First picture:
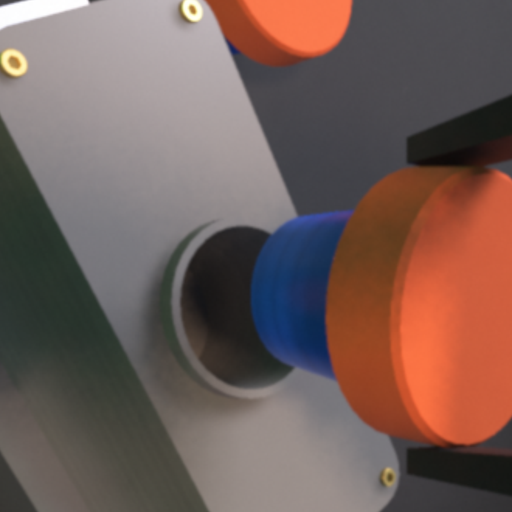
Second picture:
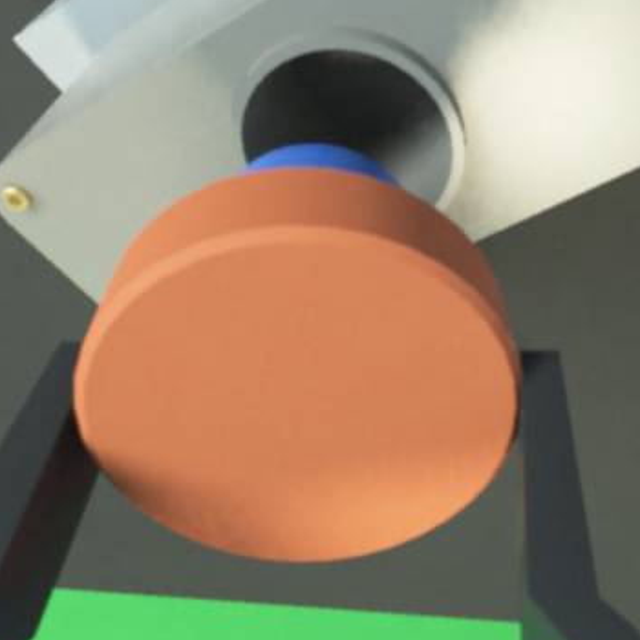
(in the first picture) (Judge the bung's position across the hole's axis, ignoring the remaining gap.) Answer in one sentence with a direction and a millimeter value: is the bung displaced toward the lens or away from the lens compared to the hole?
It is displaced 2.1 mm toward the lens.
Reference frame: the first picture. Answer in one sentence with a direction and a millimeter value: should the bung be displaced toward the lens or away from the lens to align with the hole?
It should be displaced 2.1 mm away from the lens.
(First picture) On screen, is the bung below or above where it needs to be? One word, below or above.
above
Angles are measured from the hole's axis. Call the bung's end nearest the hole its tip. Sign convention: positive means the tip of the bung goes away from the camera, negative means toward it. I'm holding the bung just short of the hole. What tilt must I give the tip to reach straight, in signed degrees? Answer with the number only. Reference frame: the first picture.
4
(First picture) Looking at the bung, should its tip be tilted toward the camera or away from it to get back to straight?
away
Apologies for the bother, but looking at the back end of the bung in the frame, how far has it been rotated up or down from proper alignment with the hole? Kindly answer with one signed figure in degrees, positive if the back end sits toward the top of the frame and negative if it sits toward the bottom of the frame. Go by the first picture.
-9°
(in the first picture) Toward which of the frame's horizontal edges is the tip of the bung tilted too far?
Toward the top edge
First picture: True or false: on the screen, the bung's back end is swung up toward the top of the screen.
False
